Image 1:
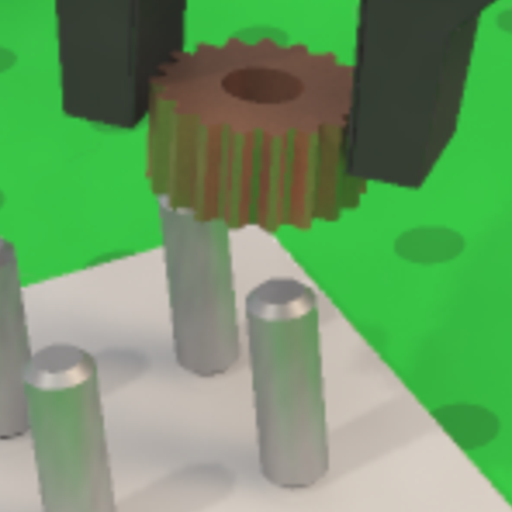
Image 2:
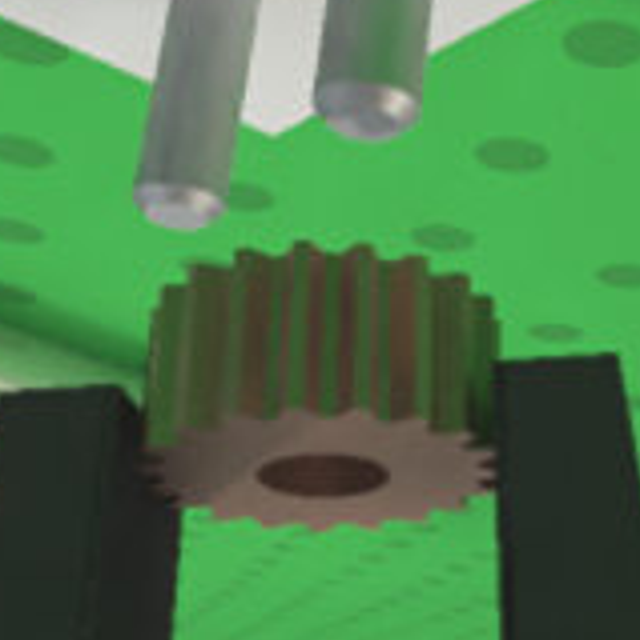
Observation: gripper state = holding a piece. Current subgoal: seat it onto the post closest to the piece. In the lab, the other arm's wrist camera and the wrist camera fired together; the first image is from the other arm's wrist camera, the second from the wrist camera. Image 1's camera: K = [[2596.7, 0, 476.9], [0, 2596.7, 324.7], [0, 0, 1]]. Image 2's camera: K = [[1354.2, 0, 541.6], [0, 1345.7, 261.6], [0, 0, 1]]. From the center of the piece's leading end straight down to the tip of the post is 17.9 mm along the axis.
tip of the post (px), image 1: [280, 291]
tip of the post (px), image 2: [364, 124]
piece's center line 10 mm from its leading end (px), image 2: [325, 437]
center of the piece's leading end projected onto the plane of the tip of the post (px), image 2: [353, 132]

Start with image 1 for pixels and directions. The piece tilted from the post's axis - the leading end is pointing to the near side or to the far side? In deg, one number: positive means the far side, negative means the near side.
-2.8

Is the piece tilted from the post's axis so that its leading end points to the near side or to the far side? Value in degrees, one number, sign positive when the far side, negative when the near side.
-2.8

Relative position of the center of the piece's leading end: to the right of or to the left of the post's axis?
left

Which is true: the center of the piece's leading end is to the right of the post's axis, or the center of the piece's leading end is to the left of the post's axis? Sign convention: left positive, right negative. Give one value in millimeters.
+1.7
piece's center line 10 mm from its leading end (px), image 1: [261, 109]

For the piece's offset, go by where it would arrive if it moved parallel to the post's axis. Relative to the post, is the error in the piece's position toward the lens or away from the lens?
Toward the lens

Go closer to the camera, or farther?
Farther.
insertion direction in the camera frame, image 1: [0.03, 0.83, 0.56]

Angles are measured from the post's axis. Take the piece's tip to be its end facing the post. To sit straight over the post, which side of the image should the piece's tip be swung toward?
Right

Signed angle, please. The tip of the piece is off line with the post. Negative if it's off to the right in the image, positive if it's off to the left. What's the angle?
7.8°
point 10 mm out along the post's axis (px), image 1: [274, 226]
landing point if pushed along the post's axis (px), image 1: [267, 296]
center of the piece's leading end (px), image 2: [329, 323]
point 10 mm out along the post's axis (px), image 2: [351, 228]
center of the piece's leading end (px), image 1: [257, 179]
